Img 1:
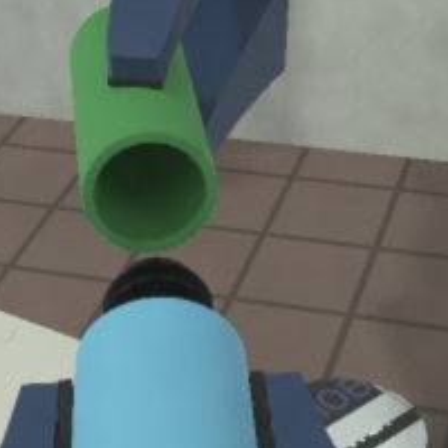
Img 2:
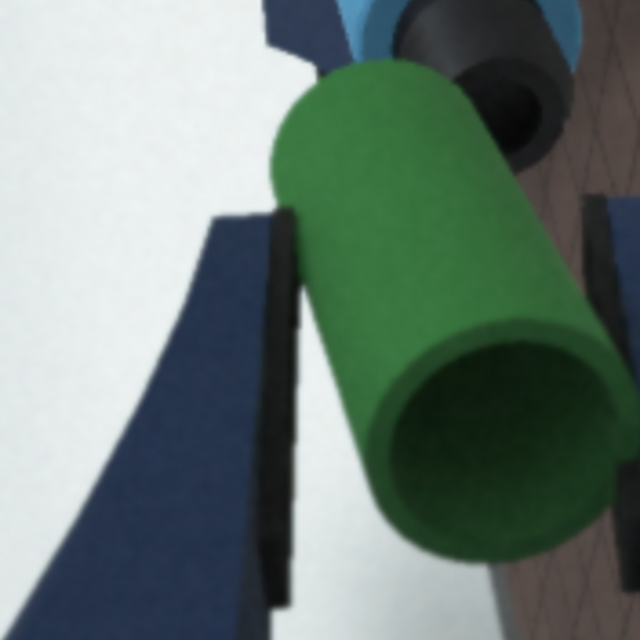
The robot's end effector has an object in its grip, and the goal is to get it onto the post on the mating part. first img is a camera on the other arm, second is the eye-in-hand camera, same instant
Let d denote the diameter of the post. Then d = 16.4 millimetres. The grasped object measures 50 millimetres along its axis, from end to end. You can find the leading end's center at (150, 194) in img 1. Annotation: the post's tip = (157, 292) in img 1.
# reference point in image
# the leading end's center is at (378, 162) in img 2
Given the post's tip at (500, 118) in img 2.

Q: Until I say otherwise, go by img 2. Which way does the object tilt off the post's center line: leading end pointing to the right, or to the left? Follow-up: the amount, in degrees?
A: Left, 3.9°
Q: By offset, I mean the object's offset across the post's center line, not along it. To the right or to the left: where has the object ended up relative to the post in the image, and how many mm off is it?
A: To the left, 12.2 mm
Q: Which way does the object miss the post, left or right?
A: left
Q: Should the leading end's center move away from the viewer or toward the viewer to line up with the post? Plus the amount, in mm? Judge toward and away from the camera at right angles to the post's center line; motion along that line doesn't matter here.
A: Away, 3.7 mm
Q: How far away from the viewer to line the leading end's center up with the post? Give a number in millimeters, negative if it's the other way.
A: 3.7
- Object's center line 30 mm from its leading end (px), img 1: (134, 107)
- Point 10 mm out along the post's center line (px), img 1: (155, 254)
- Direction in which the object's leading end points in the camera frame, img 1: [0.12, 0.63, -0.77]
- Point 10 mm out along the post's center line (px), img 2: (520, 167)
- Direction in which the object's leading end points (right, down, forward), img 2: [-0.22, -0.46, 0.86]
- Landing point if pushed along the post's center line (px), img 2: (368, 128)
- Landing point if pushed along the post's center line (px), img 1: (151, 220)
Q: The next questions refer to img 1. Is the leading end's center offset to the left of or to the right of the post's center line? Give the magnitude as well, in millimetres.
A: Left, 0.4 mm
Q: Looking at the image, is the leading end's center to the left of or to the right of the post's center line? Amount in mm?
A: Left, 0.4 mm
